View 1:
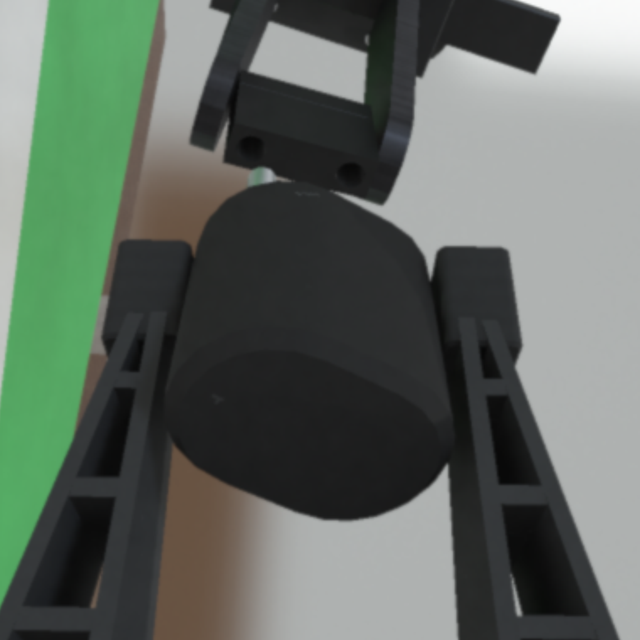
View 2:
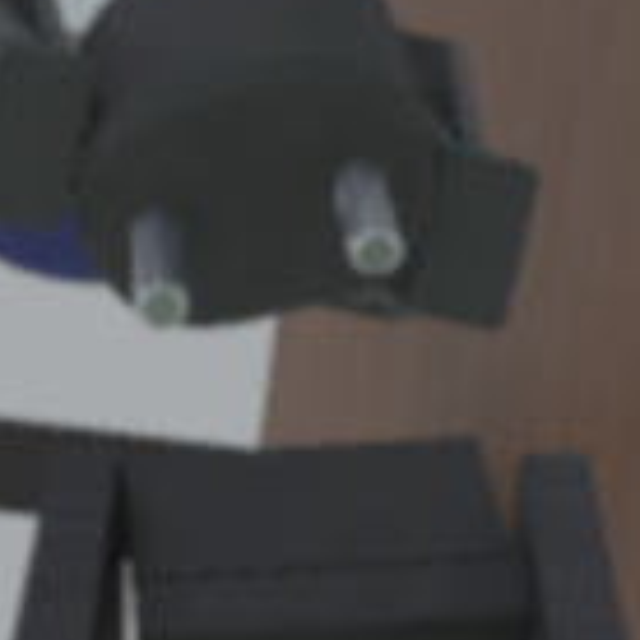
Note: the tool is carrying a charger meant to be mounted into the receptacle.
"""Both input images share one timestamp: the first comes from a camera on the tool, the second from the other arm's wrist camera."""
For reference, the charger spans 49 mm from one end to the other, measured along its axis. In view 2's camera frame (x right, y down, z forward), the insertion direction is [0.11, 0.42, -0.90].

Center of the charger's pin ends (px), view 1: (315, 205)
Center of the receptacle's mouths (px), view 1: (301, 162)
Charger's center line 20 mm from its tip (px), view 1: (313, 282)
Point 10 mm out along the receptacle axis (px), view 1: (301, 190)
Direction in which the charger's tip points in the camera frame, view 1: [0.00, -0.51, 0.86]
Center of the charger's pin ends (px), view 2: (269, 281)
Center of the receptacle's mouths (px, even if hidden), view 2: (301, 492)
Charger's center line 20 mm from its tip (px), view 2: (254, 183)
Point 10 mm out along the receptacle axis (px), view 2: (288, 427)
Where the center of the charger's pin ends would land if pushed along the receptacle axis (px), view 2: (298, 423)
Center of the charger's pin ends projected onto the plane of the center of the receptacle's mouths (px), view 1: (312, 133)
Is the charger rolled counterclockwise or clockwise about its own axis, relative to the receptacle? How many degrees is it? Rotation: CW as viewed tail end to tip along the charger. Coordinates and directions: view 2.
14° clockwise
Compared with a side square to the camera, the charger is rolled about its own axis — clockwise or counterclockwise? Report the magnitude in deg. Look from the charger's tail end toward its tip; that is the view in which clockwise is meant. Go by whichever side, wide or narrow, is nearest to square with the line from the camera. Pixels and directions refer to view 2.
7° clockwise
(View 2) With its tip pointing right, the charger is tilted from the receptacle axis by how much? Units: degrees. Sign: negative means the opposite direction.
-2
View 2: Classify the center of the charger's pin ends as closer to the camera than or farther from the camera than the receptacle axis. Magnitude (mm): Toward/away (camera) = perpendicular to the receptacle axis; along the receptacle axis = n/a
6 mm closer
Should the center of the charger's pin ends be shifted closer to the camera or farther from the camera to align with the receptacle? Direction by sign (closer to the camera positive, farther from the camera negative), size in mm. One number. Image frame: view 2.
-6
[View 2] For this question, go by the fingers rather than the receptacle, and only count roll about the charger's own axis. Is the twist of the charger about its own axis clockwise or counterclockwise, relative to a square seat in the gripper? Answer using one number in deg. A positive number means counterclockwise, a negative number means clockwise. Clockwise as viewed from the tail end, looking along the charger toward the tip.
-30
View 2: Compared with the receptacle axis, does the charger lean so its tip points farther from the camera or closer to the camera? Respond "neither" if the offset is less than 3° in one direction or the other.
neither
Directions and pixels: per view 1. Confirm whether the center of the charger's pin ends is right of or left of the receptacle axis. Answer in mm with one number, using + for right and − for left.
2
